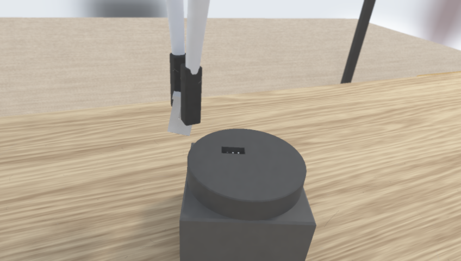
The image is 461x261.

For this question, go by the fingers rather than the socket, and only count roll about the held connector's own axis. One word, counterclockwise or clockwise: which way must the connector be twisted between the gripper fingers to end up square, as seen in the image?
counterclockwise
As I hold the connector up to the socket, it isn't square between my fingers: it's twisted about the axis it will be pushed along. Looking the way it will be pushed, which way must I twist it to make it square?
Counterclockwise
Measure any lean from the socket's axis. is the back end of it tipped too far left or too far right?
right
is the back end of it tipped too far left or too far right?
right
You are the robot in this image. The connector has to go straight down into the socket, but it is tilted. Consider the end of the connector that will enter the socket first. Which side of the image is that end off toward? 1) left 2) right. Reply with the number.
1
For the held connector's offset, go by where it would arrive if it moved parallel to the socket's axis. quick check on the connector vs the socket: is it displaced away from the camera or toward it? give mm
away from the camera, 9.7 mm
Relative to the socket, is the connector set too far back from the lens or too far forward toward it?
Too far back from the lens, 9.7 mm.
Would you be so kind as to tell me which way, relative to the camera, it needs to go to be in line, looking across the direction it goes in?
Toward the camera
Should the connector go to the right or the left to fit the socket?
It should go to the right.
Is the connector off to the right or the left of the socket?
It's off to the left.
